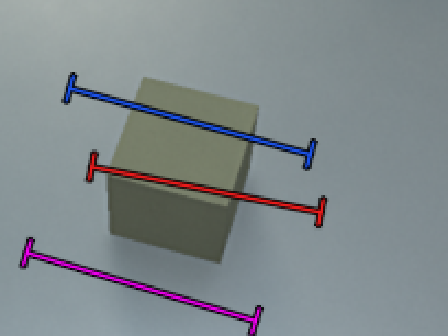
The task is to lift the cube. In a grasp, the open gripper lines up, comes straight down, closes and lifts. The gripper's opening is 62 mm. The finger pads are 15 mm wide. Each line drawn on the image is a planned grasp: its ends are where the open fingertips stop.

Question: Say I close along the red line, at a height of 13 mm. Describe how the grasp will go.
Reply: It's held firmly, and lifts cleanly.
